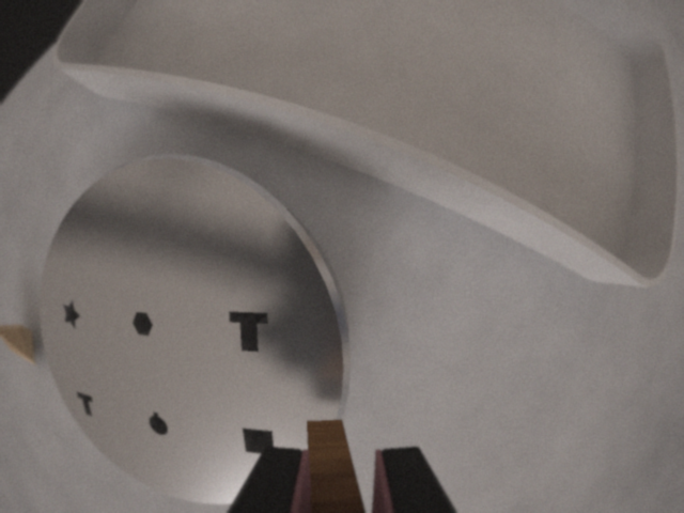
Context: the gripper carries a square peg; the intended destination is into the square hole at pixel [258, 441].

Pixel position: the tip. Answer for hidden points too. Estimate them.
(324,433)

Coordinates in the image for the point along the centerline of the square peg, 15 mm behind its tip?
(331,481)

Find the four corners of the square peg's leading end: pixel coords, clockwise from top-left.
(308,421), (339,420), (339,443), (310,445)

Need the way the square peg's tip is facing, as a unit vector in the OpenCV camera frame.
[-0.12, -0.03, 0.99]

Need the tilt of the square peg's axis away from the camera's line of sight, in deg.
35

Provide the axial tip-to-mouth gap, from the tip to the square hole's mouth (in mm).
10.9

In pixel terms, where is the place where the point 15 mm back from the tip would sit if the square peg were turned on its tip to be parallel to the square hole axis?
(320,478)

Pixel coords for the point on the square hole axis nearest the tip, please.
(247,466)

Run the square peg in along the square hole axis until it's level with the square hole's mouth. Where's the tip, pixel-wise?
(326,409)

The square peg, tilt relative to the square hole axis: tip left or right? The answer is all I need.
left

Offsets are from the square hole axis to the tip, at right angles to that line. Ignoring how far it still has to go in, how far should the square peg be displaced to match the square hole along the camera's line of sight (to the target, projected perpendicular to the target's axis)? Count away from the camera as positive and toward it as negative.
+15.5 mm

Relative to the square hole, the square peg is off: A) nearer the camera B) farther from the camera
A

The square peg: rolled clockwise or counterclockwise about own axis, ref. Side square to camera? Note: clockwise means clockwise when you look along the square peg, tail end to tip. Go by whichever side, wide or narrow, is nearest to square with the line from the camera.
clockwise

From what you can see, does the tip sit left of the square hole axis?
no

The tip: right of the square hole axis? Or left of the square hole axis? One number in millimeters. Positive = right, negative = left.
13.7

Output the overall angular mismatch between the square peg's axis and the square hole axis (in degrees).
7
